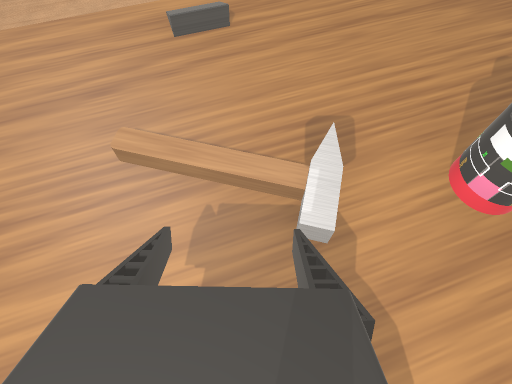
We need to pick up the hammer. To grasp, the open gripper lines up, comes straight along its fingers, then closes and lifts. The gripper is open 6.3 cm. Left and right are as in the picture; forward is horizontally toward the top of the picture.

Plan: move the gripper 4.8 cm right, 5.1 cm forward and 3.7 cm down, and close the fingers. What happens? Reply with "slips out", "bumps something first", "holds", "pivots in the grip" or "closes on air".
holds
